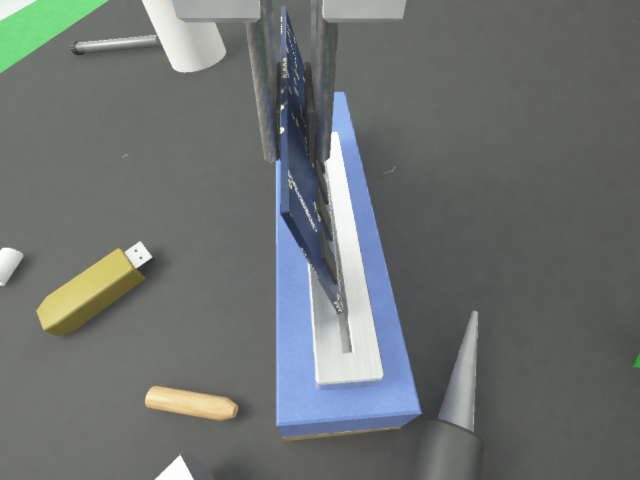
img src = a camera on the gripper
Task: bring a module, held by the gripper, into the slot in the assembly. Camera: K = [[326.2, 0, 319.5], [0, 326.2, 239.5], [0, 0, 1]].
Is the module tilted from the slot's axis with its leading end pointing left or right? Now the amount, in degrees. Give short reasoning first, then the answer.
Leading end at x=328, y=198
30 mm back along its center line: x=303, y=130
If it were straight, that would be at x=332, y=124
The difference has a component of 29.1 px left
At about 3.52 px/mm, that's 29.1 / 3.52 = 8.3 mm
Its back end leans asin(8.3 / 30) = 16° that way, so its leading end points right
Final answer: Right, 16°

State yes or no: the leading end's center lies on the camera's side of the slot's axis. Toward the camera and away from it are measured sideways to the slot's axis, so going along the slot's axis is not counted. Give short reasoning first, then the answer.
Leading end at x=328, y=198, slot at x=330, y=222
Gap along the axis ≈ 1.2 mm
Pushed straight in, it lands at x=327, y=201
Its miss has a component of 20.7 px away from the camera
Scale that way ≈ 2.12 px/mm
Offset = 20.7 / 2.12 = 9.8 mm
Final answer: No

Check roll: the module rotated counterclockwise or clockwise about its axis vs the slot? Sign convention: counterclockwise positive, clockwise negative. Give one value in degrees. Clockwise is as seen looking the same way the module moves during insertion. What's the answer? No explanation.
-1

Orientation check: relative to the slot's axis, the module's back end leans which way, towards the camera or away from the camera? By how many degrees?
Towards, 3°
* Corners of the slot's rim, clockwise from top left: x=317, y=143, x=323, y=143, x=352, y=347, x=342, y=348
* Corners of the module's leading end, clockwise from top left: x=318, y=128, x=321, y=127, x=343, y=307, x=337, y=307
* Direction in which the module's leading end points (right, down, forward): [0.26, 0.55, 0.80]
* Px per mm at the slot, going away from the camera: 2.2
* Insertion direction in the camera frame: [-0.02, 0.60, 0.80]
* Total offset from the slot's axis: 9.9 mm
